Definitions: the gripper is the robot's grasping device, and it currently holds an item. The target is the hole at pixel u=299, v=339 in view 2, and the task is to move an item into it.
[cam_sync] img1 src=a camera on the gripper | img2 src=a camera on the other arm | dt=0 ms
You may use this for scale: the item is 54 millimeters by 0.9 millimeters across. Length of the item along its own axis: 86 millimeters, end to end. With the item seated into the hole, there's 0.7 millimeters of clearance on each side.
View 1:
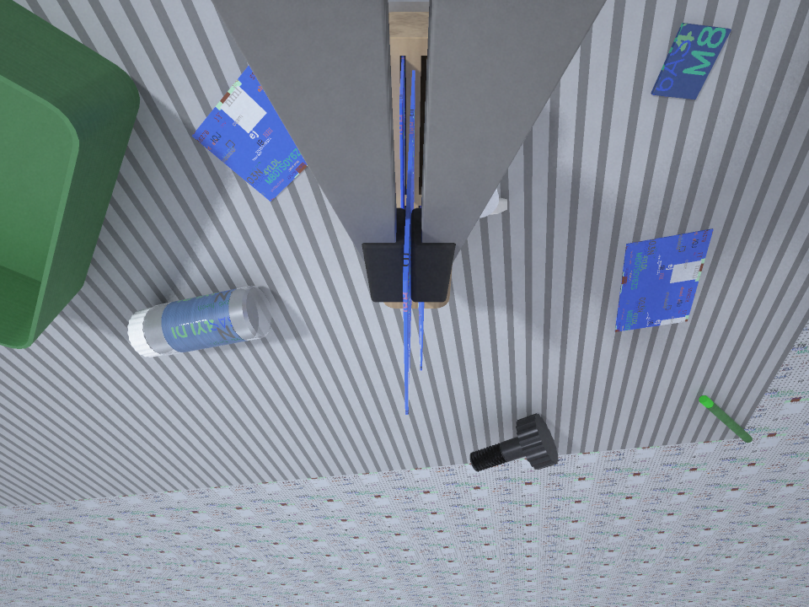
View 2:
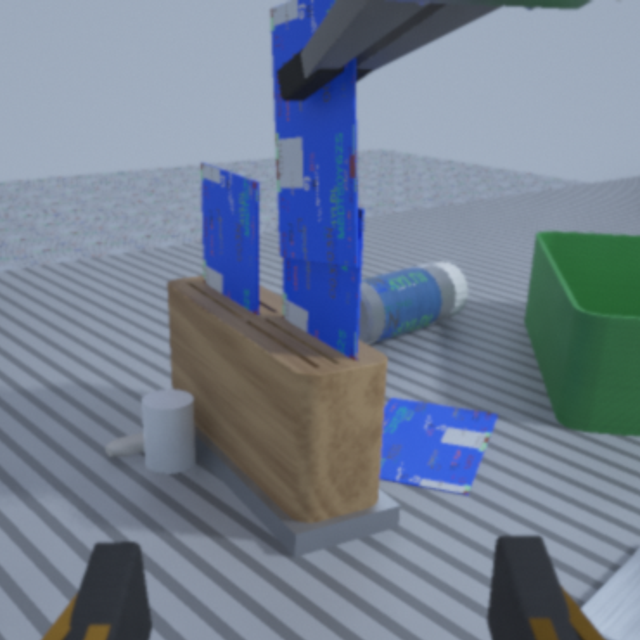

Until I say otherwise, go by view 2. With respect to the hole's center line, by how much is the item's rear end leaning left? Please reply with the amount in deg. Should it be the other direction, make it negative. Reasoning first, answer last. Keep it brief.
Tip at (316, 262)
50 mm back along its center line: (312, 111)
If it were straight, that would be at (320, 111)
The difference has a component of 8.3 px left
At about 3.02 px/mm, that's 8.3 / 3.02 = 2.7 mm
Its rear end leans asin(2.7 / 50) = 3° that way, so its tip points right
Final answer: +3

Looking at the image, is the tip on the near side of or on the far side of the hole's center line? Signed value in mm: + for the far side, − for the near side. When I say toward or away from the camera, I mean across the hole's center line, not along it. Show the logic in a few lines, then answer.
View 2: tip at (316, 262), hole at (299, 339)
View 1: tip at (413, 151), hole at (422, 132)
Let g be the gap along the axis, d the offset away from view 2's camera, and s the offset to the right in view 2
s ≈ 5.6 mm
In view 2 it looks 27.3 mm out along the axis: 0.94 g + 0.33 d = 27.3
In view 1 it looks 5.9 mm out along the axis: 0.34 g + 0.77 d - 0.53 s = 5.9
Solving: g = 29.6 mm, d = -1.5 mm
Final answer: -1.5

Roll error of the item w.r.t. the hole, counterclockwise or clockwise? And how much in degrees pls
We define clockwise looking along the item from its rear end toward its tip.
0°

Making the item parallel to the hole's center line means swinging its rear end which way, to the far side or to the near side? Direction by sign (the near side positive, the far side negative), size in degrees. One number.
+8
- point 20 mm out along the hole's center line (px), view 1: (423, 152)
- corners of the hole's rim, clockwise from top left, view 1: (421, 56), (427, 56), (423, 194), (418, 194)
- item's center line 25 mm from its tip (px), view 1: (411, 195)
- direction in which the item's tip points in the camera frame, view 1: [0.02, -0.77, 0.63]
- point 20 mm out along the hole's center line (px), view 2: (300, 286)
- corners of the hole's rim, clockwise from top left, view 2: (262, 319), (267, 318), (340, 363), (334, 364)
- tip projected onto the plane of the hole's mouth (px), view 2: (314, 341)
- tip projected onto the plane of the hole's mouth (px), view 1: (412, 121)
